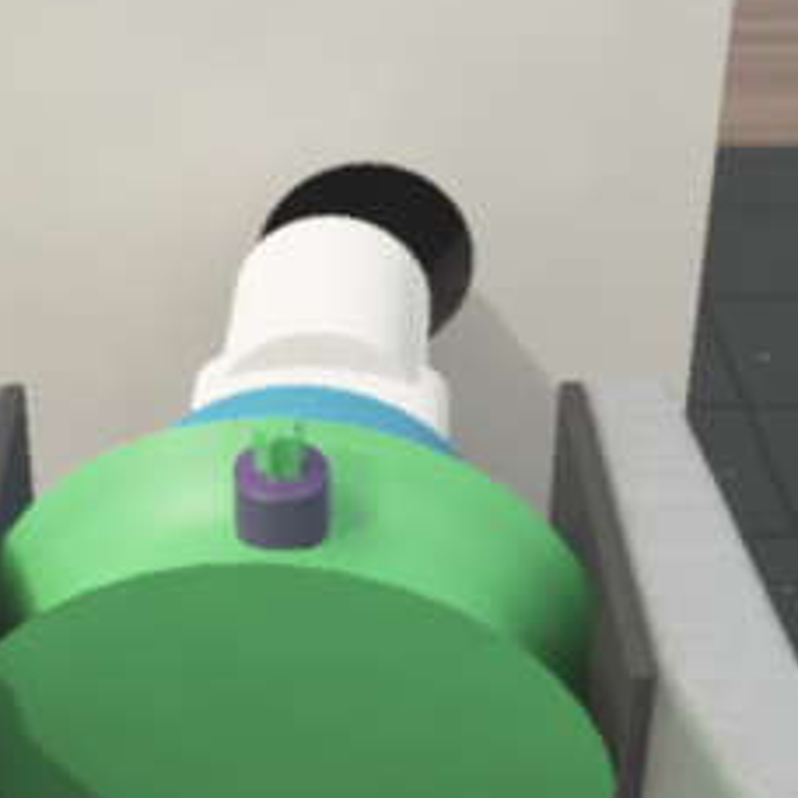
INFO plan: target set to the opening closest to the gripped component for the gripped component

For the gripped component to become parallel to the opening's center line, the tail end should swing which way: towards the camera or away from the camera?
Towards
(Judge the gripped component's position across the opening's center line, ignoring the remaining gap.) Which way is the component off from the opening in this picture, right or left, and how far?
Left, 2 mm
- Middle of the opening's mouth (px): (364, 263)
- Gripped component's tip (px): (333, 295)
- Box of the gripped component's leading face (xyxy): [243, 218, 423, 368]
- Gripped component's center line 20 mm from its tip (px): (313, 469)
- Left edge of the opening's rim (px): (258, 270)
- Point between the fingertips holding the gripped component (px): (292, 465)
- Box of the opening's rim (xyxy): [259, 165, 471, 355]
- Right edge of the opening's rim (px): (471, 256)
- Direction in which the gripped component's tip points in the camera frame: [0.09, -0.63, 0.77]
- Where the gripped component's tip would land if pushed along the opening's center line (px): (331, 267)
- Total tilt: 9°
